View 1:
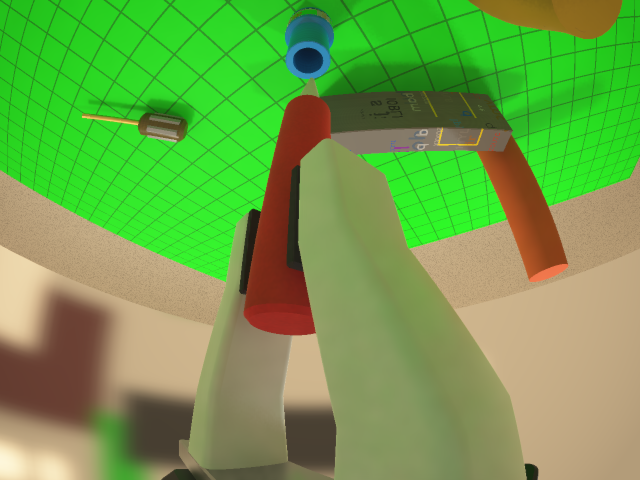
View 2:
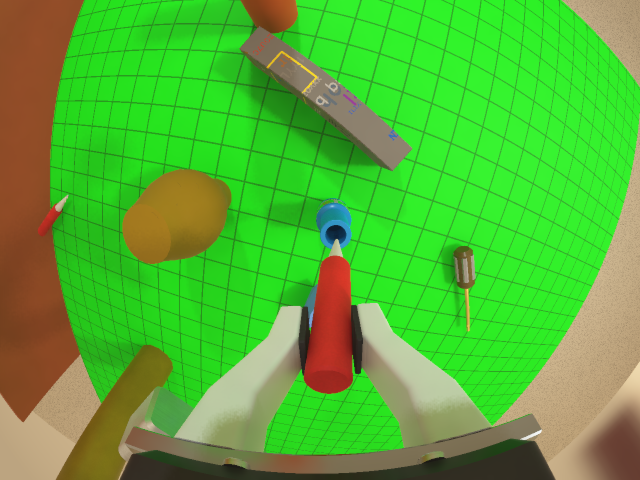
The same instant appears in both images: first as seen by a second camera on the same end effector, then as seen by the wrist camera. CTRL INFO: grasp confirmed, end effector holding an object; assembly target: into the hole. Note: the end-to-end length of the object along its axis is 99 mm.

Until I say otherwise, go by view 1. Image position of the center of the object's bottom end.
[311, 79]
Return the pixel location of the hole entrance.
[308, 60]
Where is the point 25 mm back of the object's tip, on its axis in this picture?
[308, 105]
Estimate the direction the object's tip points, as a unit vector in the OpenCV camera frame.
[0.02, -0.82, 0.57]
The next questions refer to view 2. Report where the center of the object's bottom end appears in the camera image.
[336, 240]
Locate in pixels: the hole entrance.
[335, 235]
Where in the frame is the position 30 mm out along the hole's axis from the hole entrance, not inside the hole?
[338, 252]
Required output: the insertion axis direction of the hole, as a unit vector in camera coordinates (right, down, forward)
[0.01, -0.33, 0.94]
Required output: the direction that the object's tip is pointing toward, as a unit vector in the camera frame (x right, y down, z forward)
[0.08, -0.43, 0.90]
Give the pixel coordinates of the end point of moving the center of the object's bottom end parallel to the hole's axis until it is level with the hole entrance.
[335, 231]
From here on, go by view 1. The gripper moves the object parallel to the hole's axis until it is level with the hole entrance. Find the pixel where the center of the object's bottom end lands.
[312, 63]
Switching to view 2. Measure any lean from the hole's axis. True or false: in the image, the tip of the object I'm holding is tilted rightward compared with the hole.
True
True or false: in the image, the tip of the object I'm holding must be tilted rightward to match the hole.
False
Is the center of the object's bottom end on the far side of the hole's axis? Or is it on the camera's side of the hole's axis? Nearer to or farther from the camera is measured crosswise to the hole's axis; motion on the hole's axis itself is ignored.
camera's side
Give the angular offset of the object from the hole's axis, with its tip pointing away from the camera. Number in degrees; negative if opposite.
-5
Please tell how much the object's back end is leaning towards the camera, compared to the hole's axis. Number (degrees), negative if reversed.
-5
